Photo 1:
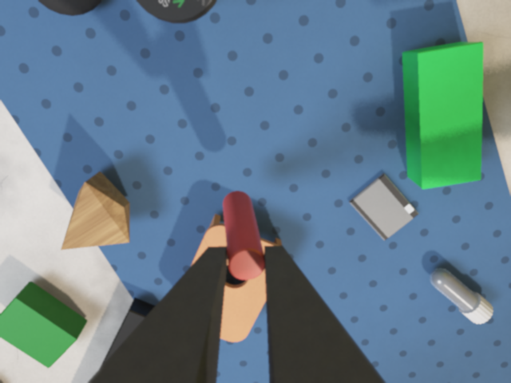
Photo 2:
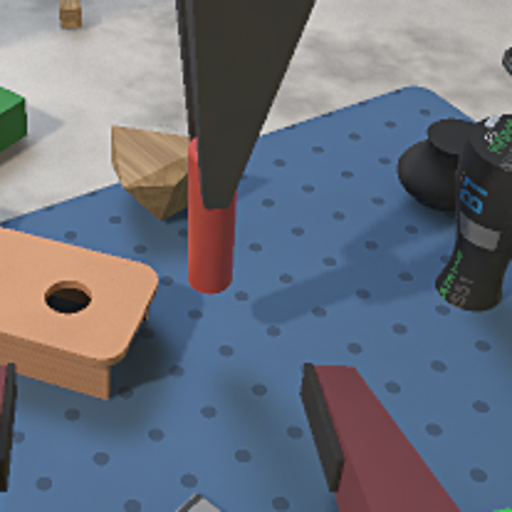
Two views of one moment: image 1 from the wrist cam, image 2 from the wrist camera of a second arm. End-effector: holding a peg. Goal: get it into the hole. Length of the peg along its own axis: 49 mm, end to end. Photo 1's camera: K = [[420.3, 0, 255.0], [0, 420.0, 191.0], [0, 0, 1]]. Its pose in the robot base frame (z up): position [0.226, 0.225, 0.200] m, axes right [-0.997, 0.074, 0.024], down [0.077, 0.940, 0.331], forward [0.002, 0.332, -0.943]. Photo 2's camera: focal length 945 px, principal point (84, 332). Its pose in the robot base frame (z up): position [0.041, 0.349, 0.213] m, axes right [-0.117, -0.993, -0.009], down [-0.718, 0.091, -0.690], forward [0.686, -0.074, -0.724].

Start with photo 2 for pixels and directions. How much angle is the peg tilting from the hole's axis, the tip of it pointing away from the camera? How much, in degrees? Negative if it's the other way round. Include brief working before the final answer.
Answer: If it were straight, the peg would be seen about 47° from end-on
It's seen about 42° from end-on
Its back end leans 47 - 42 = 5° toward the camera, so its tip points away from the camera
Answer: 5

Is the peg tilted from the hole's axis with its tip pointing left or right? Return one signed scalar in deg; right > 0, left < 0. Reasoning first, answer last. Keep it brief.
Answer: Tip at (210, 278)
20 mm back along its center line: (211, 229)
If it were straight, that would be at (216, 224)
The difference has a component of 5.1 px left
At about 3.69 px/mm, that's 5.1 / 3.69 = 1.4 mm
Its back end leans asin(1.4 / 20) = 4° that way, so its tip points right
Answer: 4
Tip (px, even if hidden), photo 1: (237, 203)
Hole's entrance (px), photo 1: (234, 276)
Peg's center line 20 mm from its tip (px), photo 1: (240, 224)
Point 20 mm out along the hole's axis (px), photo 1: (233, 299)
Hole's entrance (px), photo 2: (68, 296)
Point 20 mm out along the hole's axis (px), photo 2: (66, 245)
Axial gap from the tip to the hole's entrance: 7.1 mm
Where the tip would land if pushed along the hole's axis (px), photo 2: (207, 296)
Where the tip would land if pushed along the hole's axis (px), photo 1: (237, 197)
